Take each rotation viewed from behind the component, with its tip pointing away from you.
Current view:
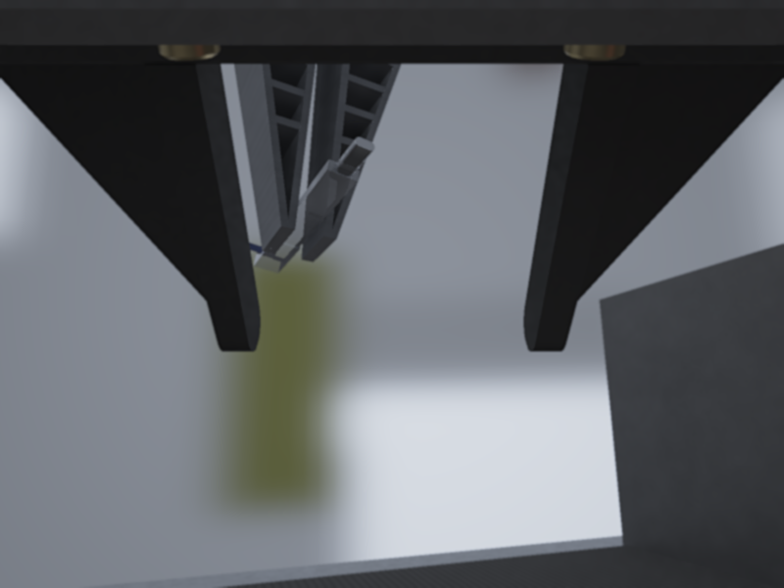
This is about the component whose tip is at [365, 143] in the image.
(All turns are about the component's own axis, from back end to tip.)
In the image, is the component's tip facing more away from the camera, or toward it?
Toward
